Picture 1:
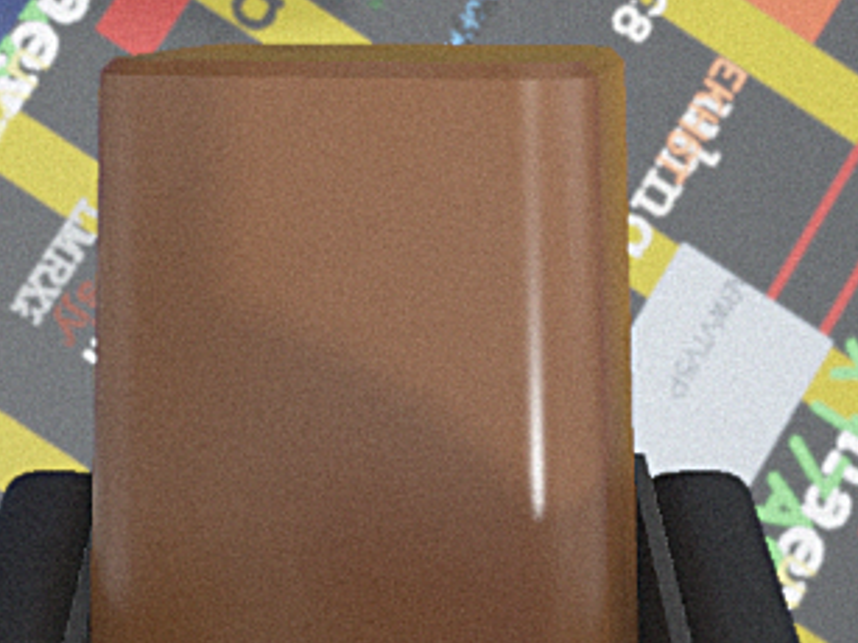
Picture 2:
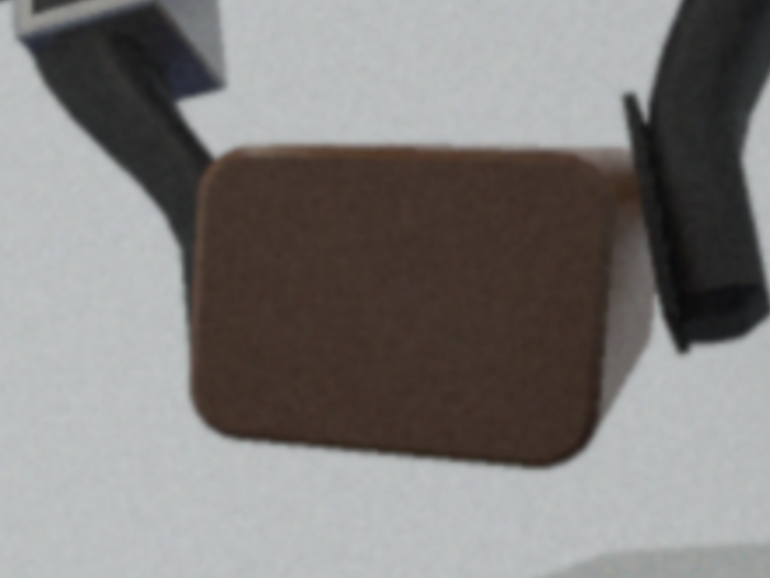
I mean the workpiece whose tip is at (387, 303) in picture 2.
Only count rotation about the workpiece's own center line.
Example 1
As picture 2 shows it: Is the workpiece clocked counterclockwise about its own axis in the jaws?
No
